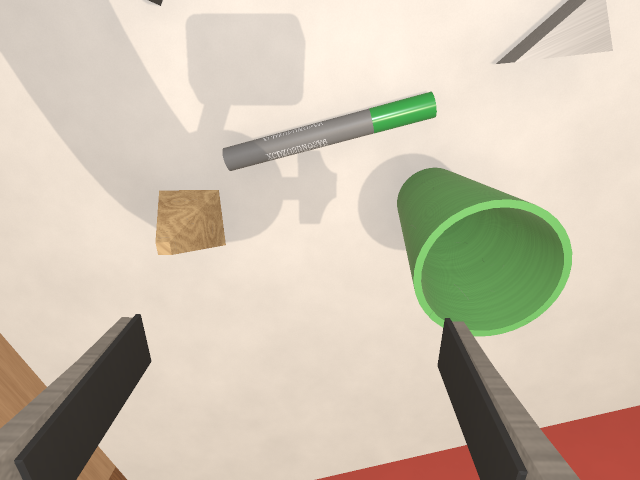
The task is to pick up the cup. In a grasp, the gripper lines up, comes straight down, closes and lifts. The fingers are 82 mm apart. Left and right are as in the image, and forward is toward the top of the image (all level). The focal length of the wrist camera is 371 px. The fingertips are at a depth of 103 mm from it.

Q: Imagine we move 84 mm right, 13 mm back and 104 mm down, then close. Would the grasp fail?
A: No.

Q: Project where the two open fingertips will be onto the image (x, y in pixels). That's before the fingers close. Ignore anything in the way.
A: [389, 239] and [540, 240]
